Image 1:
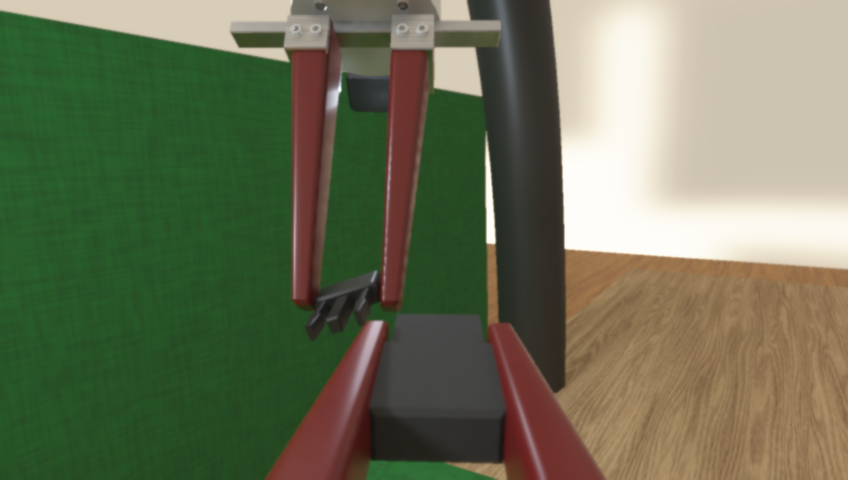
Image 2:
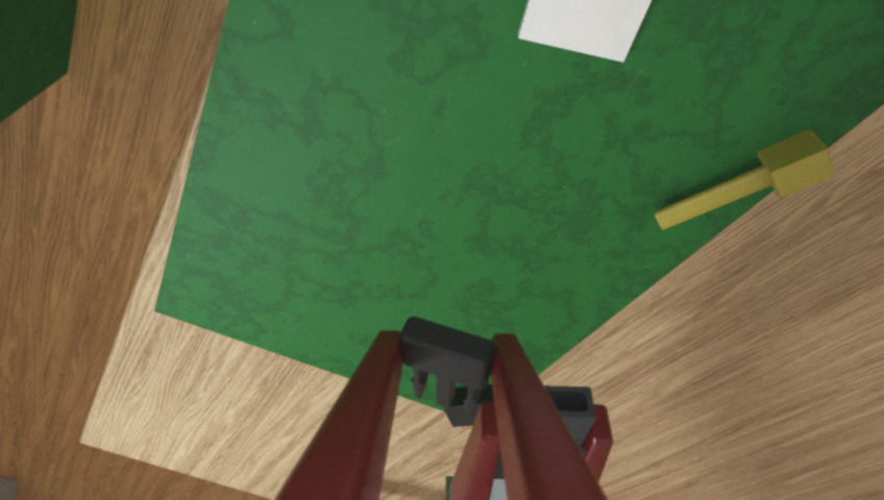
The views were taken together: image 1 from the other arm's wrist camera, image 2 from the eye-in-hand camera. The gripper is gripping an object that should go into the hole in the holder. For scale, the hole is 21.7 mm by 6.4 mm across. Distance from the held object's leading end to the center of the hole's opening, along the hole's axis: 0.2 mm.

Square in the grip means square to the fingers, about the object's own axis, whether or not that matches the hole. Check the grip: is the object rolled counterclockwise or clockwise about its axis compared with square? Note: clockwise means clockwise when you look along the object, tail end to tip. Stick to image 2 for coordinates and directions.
Clockwise
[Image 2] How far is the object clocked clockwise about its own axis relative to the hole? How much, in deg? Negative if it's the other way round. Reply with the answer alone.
+19
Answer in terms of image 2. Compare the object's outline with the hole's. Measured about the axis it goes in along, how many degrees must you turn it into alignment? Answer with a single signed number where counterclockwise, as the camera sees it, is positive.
+19 degrees
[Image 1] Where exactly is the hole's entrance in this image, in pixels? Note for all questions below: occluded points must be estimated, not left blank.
(438,329)
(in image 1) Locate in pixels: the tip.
(334,325)
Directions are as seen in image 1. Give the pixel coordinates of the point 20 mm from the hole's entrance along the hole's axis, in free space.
(438,305)
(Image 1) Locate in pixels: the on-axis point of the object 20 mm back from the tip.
(346,302)
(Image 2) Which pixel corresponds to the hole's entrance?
(551,400)
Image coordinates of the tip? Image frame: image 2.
(445,399)
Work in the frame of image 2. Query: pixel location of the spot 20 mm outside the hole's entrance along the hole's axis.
(563,368)
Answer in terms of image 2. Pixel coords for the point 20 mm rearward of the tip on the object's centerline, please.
(446,367)
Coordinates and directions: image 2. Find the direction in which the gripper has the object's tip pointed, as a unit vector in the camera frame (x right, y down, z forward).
[0.00, 0.65, 0.76]
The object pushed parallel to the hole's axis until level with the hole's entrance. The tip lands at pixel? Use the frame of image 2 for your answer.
(445,399)
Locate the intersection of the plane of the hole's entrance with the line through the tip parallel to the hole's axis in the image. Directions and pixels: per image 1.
(334,326)
